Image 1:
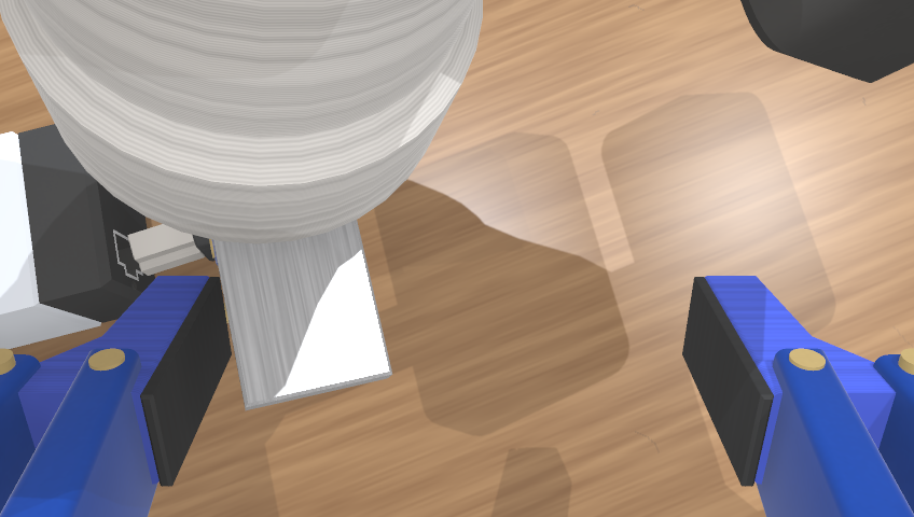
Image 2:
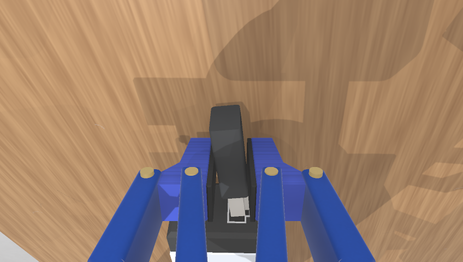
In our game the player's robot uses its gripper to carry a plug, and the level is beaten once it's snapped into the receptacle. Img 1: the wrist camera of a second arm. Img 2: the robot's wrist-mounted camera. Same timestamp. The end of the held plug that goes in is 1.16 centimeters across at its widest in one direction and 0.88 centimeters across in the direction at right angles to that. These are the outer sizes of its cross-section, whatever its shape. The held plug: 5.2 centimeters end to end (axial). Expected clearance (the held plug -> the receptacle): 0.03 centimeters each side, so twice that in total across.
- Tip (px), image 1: [138, 253]
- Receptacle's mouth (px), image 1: [128, 253]
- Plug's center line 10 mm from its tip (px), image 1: [177, 240]
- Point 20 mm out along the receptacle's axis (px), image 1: [206, 233]
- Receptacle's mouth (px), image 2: [236, 209]
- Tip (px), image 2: [238, 206]
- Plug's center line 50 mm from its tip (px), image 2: [225, 121]
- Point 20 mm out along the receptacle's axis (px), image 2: [237, 185]
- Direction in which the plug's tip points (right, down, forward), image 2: [0.11, 0.79, 0.61]
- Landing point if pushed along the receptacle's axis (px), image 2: [238, 209]
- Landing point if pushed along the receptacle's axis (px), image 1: [129, 255]
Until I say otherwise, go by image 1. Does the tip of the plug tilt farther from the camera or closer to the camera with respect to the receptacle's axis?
Closer
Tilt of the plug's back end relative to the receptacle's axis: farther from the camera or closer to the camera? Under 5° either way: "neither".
Farther
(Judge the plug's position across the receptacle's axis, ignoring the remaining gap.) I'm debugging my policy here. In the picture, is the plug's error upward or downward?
Downward
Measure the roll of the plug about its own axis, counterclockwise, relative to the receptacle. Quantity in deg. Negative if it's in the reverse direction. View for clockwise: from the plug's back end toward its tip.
1.0
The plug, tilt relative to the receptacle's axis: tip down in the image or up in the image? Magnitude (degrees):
Down, 3.7°
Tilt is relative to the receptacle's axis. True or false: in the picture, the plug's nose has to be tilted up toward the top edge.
True
